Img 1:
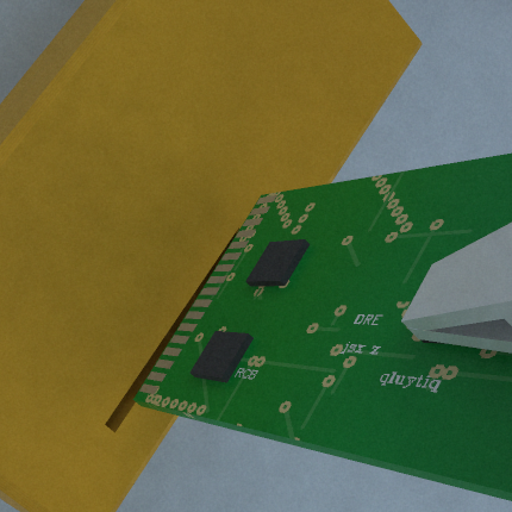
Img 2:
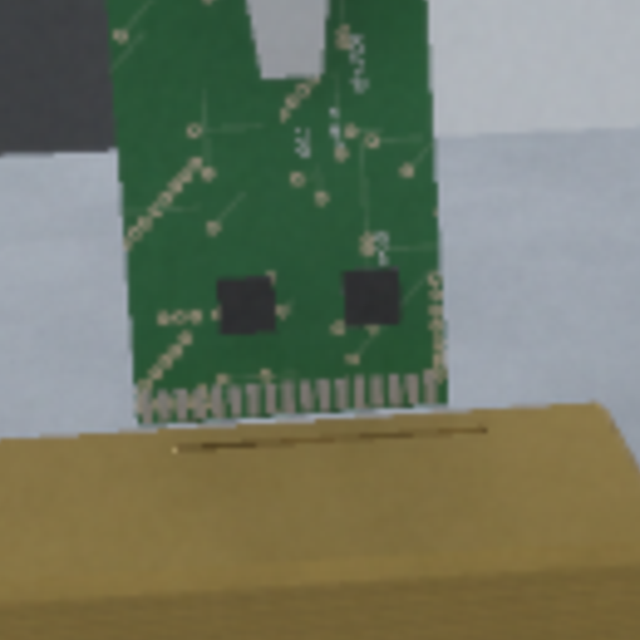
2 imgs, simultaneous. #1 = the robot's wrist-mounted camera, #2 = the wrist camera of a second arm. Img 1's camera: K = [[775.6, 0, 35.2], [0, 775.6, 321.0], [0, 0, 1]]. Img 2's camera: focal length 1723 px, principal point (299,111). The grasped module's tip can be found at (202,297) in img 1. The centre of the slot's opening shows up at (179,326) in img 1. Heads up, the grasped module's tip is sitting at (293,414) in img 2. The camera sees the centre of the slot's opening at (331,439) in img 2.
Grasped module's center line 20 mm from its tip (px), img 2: (282,240)

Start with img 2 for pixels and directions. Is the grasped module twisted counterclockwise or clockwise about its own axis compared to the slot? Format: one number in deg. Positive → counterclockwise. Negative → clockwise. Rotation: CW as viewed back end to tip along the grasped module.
2
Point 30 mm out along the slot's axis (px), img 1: (333,330)
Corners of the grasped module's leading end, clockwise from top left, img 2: (138,423), (447,401), (448,405), (137,427)
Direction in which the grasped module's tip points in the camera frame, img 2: [0.06, 0.99, 0.10]

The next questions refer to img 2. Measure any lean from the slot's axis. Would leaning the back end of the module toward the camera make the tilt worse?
No

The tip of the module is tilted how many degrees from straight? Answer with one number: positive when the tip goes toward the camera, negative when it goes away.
+2°
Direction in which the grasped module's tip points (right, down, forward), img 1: [-0.41, -0.04, 0.91]

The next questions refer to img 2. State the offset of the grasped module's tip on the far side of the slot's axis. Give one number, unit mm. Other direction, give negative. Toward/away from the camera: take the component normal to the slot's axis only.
-1.4

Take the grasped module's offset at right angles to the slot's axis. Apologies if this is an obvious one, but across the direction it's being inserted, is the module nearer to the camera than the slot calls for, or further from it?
nearer
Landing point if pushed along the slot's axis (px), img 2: (295,445)

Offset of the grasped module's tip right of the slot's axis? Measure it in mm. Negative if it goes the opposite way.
-4.1

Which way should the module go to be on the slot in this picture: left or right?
right
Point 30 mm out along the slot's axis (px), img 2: (314,181)
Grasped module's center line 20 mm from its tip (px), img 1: (307,298)
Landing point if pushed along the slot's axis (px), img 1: (187,297)
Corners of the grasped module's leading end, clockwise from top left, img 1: (260,195), (267,202), (140,406), (132,399)
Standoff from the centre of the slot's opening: 3.7 mm

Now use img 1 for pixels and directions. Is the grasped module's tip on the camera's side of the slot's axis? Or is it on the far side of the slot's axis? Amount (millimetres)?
Far side, 1.4 mm

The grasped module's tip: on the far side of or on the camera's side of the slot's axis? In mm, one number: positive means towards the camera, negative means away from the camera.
-1.4

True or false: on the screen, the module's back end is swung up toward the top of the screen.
False
